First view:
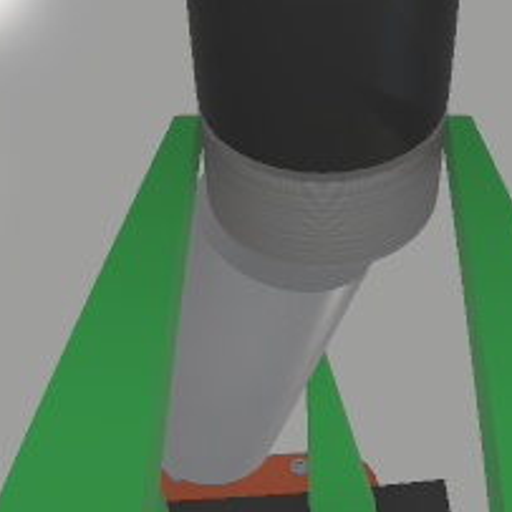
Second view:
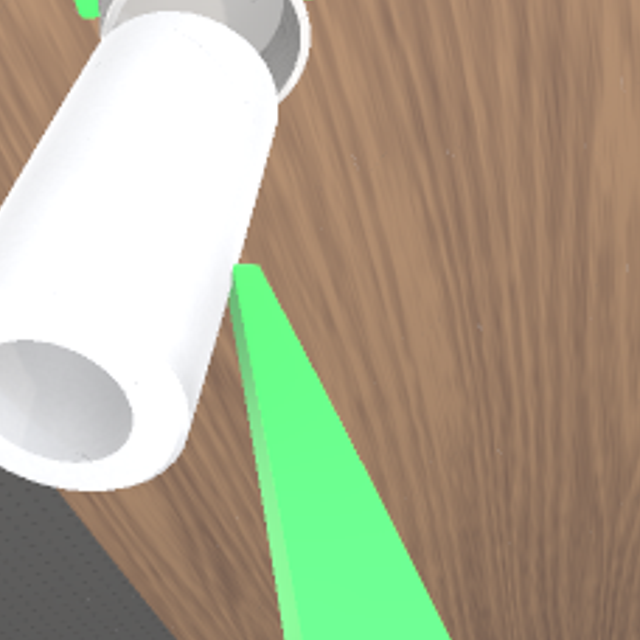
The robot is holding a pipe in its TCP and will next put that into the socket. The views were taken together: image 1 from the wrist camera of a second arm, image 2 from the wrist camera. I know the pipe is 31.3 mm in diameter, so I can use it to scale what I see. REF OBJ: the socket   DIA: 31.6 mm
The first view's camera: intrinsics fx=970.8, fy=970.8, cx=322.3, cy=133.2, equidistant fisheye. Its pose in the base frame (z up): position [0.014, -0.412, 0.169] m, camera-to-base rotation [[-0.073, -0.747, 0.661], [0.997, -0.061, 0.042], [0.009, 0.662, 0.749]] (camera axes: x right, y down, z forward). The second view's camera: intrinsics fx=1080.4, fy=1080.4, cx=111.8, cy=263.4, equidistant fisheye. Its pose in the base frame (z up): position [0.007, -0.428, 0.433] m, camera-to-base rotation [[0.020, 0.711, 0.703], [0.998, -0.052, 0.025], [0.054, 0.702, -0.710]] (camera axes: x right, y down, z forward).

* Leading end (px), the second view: [180, 100]
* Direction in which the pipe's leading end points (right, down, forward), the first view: [0.30, -0.71, -0.63]
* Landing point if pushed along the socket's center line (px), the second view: [174, 67]
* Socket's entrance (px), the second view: [206, 45]
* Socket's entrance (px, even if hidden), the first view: [322, 183]
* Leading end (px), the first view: [287, 215]
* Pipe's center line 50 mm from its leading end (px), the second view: [92, 304]
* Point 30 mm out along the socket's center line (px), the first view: [322, 304]
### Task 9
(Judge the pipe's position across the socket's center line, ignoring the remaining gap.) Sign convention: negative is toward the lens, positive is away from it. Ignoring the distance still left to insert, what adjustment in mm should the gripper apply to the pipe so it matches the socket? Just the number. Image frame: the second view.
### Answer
-3
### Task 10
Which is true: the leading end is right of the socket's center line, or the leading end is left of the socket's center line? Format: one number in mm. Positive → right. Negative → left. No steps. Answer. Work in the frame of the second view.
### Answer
-6
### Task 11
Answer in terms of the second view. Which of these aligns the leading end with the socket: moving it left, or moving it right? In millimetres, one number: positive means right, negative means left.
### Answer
+6
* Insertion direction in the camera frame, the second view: [-0.04, -0.62, 0.78]
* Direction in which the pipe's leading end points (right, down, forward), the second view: [0.26, -0.61, 0.74]
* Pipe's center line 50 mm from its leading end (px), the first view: [220, 379]
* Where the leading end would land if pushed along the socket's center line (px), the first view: [286, 166]
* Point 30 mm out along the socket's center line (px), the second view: [230, 141]
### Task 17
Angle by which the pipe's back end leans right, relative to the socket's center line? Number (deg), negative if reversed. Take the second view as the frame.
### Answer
-17
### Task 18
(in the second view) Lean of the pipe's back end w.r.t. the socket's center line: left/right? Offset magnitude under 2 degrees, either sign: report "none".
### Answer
Left
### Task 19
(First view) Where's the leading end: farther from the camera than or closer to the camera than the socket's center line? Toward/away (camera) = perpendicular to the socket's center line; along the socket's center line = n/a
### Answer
Farther
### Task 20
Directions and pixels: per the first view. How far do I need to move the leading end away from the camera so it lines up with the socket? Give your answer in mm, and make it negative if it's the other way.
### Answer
-4
